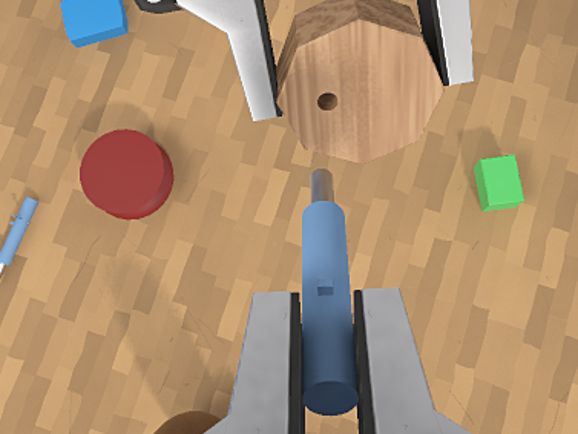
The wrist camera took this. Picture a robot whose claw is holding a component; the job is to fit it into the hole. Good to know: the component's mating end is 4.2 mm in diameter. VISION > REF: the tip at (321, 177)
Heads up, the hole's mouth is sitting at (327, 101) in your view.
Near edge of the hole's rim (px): (326, 92)
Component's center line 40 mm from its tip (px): (328, 348)
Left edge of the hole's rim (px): (317, 103)
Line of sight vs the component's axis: 37°
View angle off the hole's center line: 32°
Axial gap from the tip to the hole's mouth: 23.7 mm
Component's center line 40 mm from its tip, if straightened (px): (338, 348)
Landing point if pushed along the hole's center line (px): (314, 109)

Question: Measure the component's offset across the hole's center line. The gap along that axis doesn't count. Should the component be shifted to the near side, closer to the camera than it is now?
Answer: Yes

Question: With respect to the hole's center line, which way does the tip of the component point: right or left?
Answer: Right

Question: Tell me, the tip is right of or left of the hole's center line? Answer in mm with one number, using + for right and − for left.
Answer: -2.9

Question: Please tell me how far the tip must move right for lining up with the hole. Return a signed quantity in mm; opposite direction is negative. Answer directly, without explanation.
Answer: 2.9
